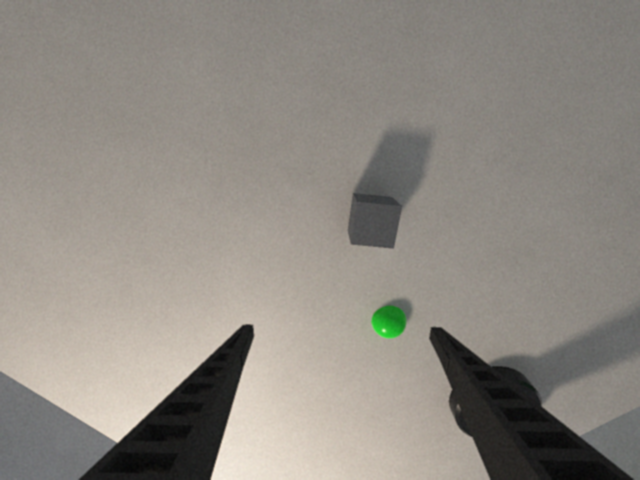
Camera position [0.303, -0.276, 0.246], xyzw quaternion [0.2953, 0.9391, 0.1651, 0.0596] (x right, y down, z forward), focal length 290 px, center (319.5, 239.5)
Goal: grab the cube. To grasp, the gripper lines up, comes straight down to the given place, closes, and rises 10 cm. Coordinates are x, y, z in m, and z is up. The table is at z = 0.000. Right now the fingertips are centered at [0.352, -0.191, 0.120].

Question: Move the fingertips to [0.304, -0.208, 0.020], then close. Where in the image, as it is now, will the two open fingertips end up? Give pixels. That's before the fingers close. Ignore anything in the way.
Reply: [314, 208] and [429, 209]

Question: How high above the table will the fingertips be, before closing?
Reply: 0.020 m

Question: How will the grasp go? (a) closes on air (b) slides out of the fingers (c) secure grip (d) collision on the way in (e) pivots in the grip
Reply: c
